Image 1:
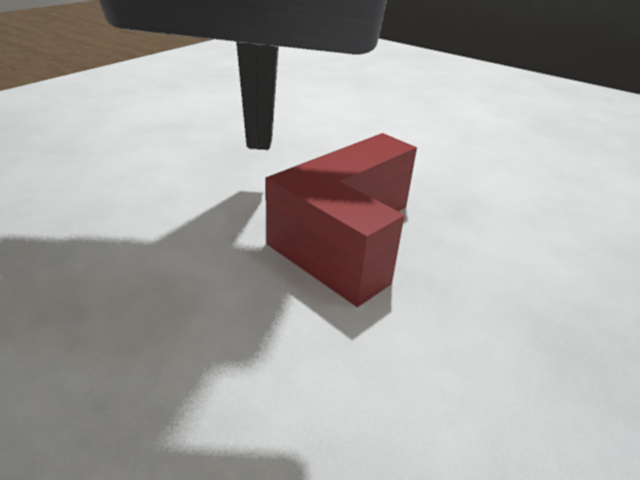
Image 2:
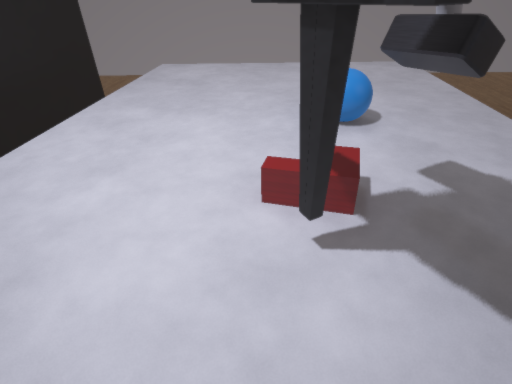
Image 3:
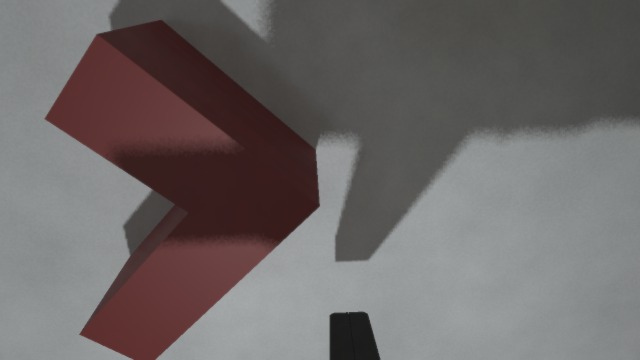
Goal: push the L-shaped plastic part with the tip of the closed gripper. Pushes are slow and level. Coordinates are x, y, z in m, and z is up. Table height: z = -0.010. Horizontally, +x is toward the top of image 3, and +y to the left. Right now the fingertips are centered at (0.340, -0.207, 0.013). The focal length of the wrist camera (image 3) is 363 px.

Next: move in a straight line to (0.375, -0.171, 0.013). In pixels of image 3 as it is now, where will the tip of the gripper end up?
(214, 232)

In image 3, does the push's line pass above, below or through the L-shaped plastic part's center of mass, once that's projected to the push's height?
Through it

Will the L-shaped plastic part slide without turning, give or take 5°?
Yes
